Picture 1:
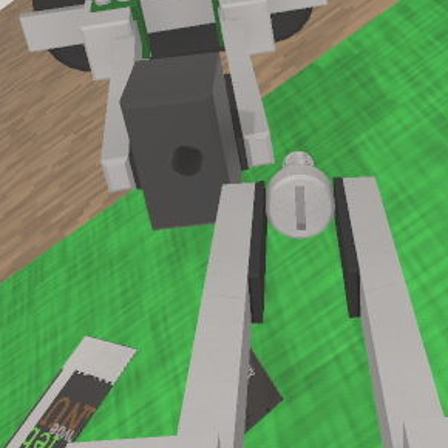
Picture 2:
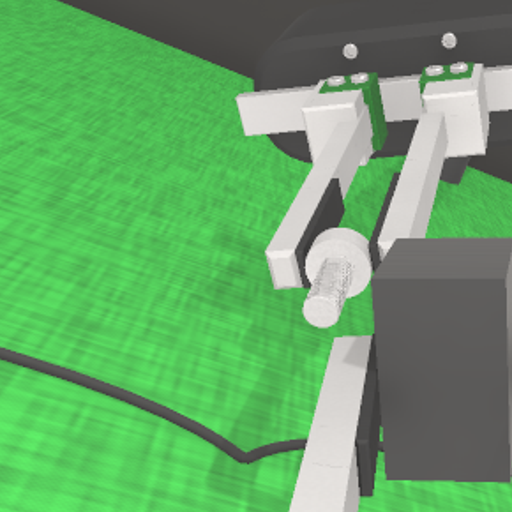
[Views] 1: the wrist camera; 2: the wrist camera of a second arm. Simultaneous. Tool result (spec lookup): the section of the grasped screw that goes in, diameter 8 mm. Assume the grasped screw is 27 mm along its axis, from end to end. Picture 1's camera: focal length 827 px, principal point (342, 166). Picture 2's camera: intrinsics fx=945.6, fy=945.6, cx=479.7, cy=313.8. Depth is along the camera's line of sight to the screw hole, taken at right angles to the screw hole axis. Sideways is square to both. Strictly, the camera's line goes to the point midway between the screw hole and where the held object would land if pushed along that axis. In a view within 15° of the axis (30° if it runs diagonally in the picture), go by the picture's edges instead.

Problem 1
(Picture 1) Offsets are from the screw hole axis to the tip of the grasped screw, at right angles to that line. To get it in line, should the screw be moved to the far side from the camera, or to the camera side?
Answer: To the far side from the camera, 6 mm.
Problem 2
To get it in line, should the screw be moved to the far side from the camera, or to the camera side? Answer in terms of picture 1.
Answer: To the far side from the camera, 6 mm.
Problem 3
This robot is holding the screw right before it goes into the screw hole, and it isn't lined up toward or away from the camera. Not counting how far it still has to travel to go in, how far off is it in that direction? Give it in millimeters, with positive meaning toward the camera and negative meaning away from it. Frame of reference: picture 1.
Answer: +6 mm
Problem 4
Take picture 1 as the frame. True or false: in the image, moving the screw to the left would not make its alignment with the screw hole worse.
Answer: True
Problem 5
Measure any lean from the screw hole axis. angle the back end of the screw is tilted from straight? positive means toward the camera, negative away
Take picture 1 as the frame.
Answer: +10°
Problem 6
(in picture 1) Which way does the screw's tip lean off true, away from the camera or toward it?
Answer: Away
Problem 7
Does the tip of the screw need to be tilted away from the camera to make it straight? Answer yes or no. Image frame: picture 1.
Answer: no
